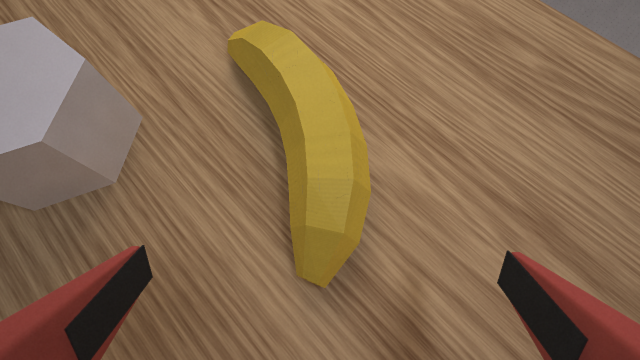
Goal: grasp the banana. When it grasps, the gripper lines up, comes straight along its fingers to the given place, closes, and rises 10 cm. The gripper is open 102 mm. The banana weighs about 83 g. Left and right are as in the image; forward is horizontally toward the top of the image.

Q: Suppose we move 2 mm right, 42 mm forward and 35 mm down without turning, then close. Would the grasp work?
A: Yes.
